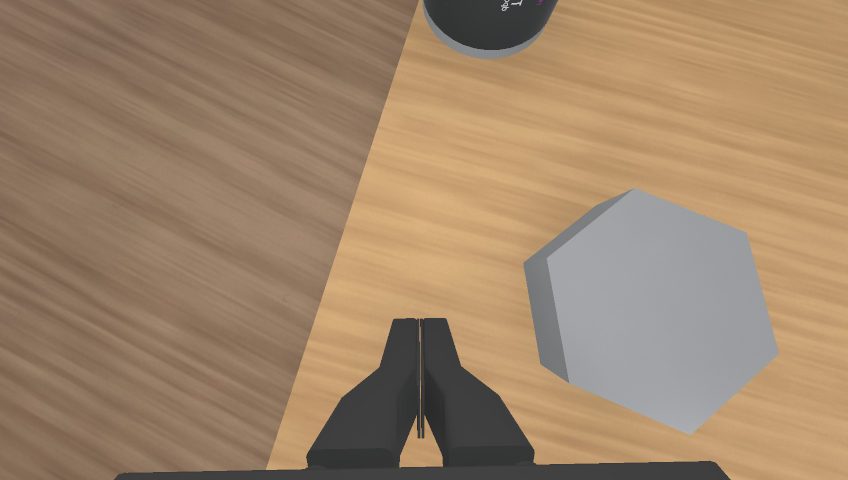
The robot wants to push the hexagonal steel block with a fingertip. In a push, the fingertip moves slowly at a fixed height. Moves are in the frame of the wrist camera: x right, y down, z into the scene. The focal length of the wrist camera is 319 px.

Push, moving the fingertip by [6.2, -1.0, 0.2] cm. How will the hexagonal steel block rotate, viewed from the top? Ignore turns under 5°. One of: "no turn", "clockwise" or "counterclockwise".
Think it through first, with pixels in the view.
The push goes from [420, 341] to [608, 307].
In the view, it goes mostly right.
The center of mass is at [636, 303].
The push's line passes through the center of mass.
Pushing right, through the center of mass, slides it with almost no turn.
Answer: no turn

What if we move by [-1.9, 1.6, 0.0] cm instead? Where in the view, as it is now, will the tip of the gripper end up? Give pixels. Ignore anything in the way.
[360, 392]
